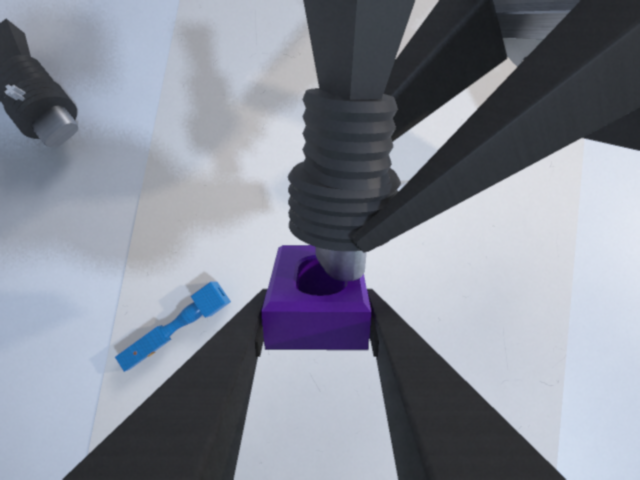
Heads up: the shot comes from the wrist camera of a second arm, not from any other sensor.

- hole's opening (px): (320, 273)
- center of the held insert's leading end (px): (339, 263)
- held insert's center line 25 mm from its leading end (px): (342, 201)
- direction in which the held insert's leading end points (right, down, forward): [-0.02, 0.89, 0.45]
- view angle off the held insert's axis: 60°
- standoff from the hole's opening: 0.31 cm
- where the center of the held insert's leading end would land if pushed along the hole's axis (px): (339, 270)
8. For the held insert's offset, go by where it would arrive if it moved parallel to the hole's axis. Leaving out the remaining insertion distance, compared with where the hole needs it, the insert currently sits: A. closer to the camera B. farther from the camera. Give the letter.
B
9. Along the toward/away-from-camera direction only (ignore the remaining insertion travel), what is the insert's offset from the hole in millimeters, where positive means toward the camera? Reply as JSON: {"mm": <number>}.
{"mm": -2.0}
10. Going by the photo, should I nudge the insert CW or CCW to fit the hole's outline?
Nudge it 20° CW.
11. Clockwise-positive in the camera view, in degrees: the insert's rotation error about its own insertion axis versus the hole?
-20°
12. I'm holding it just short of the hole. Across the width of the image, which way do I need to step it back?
To the left.
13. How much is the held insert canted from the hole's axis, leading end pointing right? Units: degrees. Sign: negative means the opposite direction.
-1
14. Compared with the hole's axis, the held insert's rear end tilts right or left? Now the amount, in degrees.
1° right
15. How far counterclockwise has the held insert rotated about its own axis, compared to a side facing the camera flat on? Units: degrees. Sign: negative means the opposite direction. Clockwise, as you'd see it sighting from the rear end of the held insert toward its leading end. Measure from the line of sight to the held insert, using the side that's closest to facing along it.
24
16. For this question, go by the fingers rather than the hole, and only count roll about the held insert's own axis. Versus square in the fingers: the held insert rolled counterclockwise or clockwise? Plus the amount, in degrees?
5° clockwise
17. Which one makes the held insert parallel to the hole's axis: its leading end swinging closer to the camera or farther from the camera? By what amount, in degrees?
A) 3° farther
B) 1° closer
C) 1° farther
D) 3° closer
D
